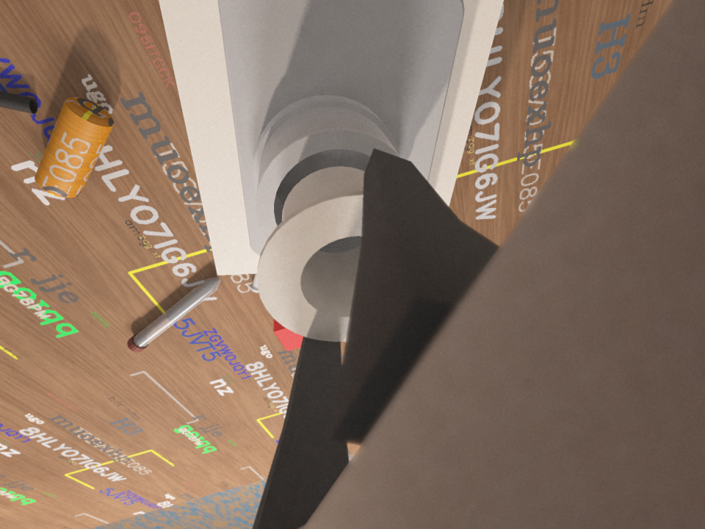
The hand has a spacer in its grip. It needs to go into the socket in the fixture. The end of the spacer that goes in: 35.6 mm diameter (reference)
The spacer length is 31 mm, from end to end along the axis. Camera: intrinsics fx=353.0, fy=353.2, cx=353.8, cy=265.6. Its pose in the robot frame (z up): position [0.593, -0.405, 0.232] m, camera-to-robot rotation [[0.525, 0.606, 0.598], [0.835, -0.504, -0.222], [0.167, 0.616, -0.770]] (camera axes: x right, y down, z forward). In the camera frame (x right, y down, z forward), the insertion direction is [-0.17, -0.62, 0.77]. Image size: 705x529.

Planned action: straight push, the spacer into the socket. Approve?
Yes. It's lined up and straight, so slide it straight in.

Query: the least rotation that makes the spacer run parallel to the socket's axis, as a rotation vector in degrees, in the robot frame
[0, 0, 0]

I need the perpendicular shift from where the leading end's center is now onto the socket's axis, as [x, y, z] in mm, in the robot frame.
[-0.7, 0.9, 0.0]

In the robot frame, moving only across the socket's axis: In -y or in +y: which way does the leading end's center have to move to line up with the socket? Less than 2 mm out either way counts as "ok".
ok

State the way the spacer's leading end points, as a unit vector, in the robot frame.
[0.00, 0.00, -1.00]
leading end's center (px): (337, 219)
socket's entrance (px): (337, 210)
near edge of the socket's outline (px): (322, 151)
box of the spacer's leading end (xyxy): [282, 166, 391, 262]
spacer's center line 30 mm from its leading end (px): (353, 278)
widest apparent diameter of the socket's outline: 126 px
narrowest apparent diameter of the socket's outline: 110 px
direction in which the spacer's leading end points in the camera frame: [-0.17, -0.62, 0.77]
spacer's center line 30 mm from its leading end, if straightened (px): (353, 278)
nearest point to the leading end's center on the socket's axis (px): (339, 216)
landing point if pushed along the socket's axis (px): (336, 213)
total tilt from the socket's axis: 0°
